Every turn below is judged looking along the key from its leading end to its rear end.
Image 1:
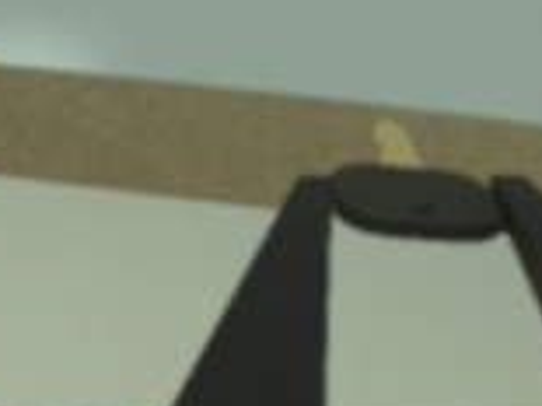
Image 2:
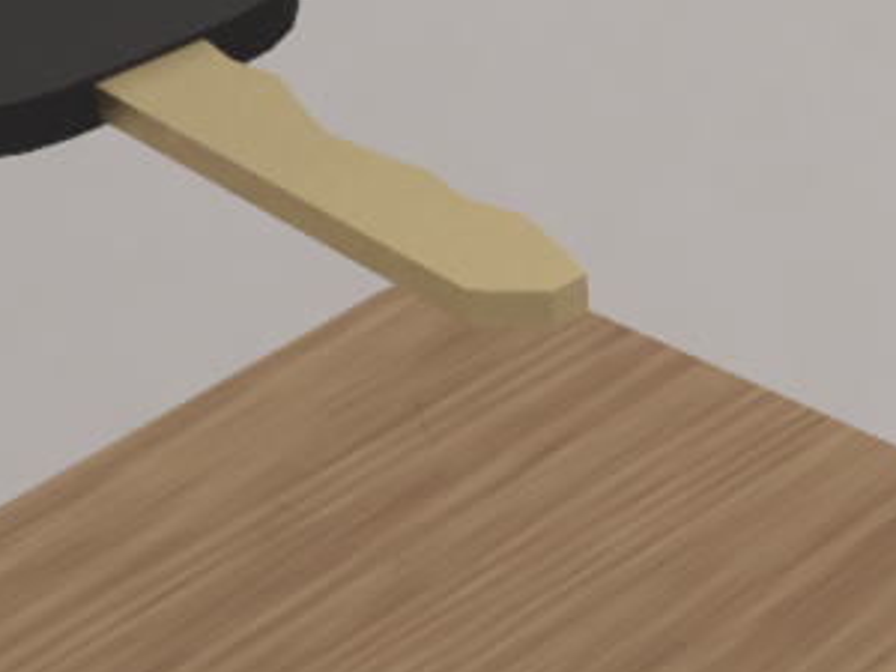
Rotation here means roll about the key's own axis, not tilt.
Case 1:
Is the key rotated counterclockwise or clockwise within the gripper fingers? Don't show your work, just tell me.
counterclockwise
